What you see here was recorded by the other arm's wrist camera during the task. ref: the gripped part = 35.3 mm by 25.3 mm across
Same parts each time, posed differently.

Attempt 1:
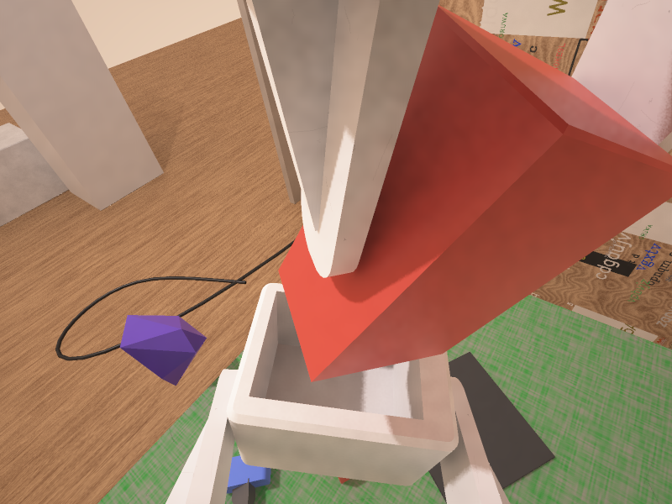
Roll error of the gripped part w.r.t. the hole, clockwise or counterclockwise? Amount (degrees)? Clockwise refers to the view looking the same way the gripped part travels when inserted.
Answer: Counterclockwise, 27°

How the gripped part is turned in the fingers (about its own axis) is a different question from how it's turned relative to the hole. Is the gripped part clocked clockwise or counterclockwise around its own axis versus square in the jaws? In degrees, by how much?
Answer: Counterclockwise, 1°
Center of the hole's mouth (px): (341, 348)
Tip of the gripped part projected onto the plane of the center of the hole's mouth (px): (352, 347)
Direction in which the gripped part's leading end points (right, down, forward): [-0.42, 0.61, 0.66]

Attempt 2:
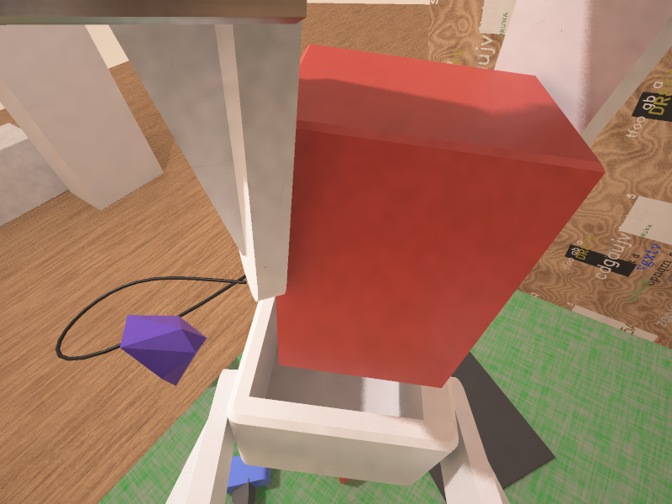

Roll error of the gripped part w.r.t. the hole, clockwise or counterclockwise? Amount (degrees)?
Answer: Clockwise, 1°

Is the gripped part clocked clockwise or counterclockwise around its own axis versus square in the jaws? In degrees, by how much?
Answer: Clockwise, 29°

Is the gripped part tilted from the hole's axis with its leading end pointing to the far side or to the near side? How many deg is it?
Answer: 0°
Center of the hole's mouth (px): (341, 348)
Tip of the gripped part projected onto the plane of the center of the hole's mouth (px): (356, 347)
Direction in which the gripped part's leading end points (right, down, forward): [-0.10, 0.68, 0.72]

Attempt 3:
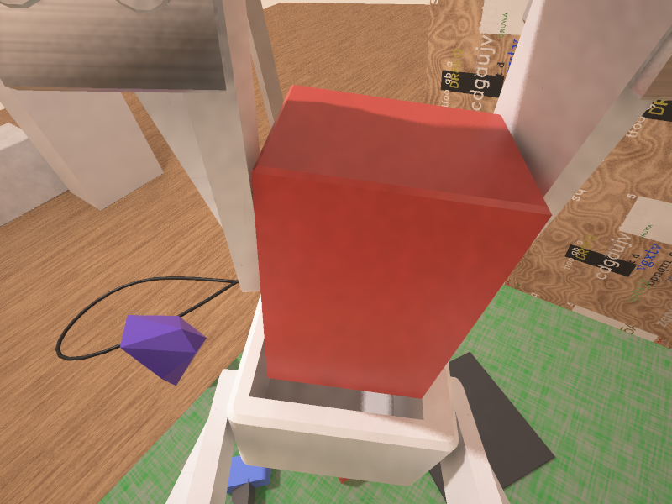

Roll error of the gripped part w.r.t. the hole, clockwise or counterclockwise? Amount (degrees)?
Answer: 0°

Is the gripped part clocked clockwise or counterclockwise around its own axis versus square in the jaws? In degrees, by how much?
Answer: Clockwise, 12°

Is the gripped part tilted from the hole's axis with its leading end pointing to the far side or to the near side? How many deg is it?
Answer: 0°
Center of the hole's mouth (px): (341, 348)
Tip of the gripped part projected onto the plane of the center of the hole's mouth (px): (346, 347)
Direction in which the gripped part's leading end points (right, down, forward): [-0.10, 0.69, 0.72]

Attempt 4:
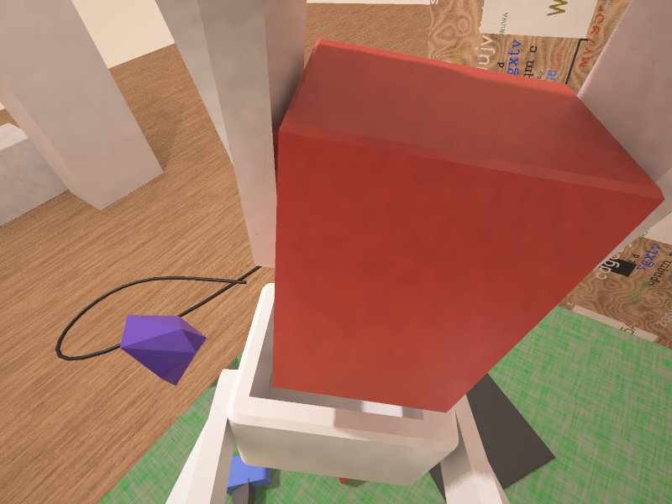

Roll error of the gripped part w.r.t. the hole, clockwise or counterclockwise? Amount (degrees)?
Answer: 0°

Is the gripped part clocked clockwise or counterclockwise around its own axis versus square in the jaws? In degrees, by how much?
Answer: 0°
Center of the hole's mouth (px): (341, 348)
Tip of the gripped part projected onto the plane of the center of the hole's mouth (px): (354, 368)
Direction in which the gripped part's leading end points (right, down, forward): [-0.14, 0.68, 0.72]

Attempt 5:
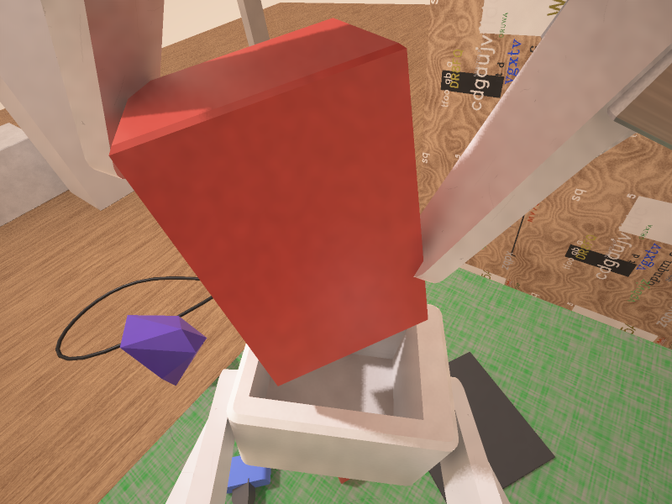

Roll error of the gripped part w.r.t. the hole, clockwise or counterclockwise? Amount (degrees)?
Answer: Counterclockwise, 25°

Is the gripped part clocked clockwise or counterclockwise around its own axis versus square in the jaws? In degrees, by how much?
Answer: Counterclockwise, 24°
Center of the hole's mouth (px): (341, 348)
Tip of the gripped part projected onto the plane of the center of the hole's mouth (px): (331, 335)
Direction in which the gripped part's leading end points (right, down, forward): [0.22, 0.70, 0.68]

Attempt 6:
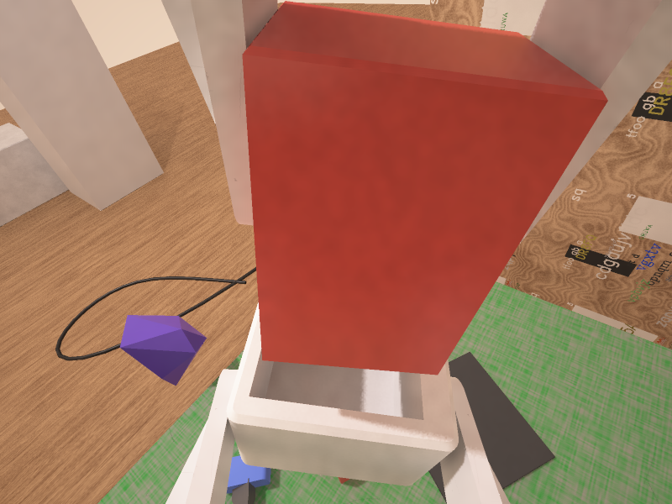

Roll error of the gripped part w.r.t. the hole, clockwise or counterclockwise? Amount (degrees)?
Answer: Counterclockwise, 3°

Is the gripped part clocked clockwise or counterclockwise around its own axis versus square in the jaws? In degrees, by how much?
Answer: 0°

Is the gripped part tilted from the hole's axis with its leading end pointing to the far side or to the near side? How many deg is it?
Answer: Near side, 3°
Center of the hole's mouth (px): (341, 348)
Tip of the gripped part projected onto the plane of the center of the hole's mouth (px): (342, 351)
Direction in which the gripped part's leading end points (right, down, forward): [-0.11, 0.72, 0.68]
